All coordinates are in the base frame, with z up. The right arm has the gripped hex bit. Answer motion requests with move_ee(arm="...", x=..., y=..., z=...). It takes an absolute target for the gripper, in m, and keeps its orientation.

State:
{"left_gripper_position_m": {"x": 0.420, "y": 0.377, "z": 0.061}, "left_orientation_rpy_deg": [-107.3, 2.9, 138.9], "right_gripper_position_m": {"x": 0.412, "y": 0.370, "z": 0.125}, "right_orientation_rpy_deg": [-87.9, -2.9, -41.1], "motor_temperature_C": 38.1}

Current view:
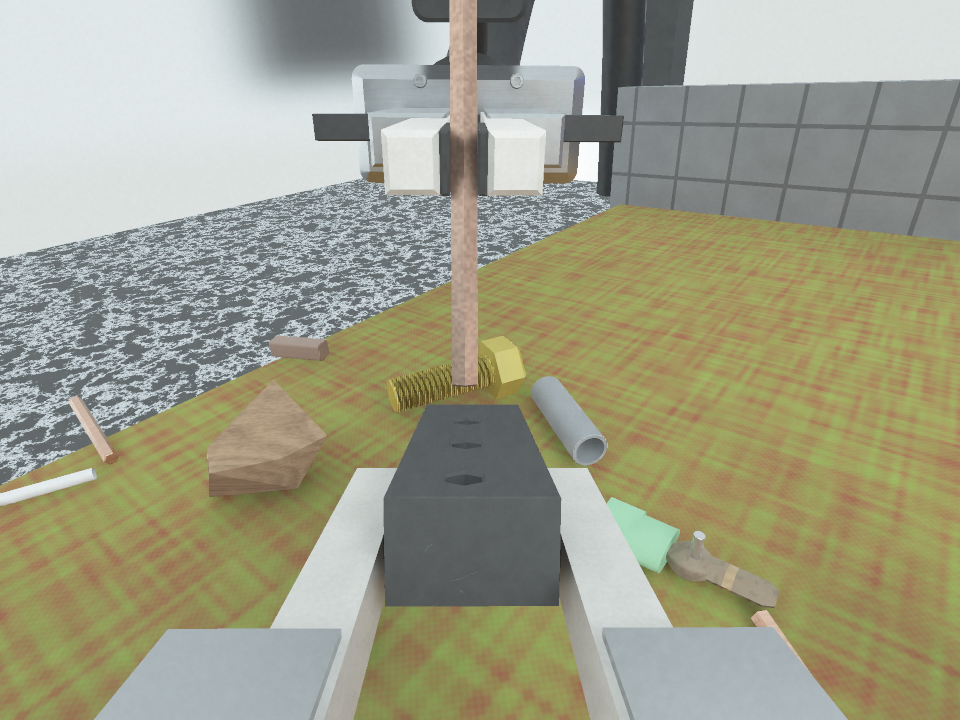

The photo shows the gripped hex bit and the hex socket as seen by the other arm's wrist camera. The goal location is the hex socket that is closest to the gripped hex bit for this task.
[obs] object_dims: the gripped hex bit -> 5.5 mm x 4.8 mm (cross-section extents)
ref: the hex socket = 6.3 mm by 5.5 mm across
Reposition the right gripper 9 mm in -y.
move_ee(arm="right", x=0.412, y=0.361, z=0.125)
